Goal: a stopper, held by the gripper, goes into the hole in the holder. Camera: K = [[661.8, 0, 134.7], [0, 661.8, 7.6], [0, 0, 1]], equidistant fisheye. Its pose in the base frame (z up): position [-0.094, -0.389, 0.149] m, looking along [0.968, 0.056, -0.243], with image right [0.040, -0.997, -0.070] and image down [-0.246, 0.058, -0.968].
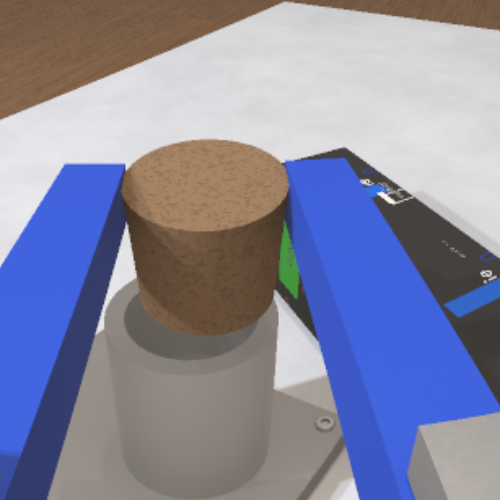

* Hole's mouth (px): (191, 314)
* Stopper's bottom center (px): (207, 288)
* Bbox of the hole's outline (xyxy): [124, 275, 258, 360]
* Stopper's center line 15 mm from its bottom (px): (206, 229)
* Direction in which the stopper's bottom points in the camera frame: [0.07, 0.95, 0.31]
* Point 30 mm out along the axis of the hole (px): (186, 196)
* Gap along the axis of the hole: 10.5 mm

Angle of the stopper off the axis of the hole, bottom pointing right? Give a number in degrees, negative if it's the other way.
0

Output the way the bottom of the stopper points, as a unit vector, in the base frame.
[0.07, 0.00, -1.00]

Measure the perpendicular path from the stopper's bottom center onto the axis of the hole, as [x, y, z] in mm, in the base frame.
[4.3, 3.4, 0.0]

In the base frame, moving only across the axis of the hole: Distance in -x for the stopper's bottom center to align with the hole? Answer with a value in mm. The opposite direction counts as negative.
-4.3

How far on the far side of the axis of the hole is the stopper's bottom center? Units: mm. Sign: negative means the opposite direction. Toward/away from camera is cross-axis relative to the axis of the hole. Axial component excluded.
-4.2

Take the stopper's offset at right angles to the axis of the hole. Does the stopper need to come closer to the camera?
No.

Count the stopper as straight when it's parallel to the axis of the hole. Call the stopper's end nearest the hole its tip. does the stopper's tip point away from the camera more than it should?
yes

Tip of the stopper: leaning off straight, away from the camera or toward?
Away

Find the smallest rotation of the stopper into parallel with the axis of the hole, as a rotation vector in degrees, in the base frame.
[0, 4, 0]
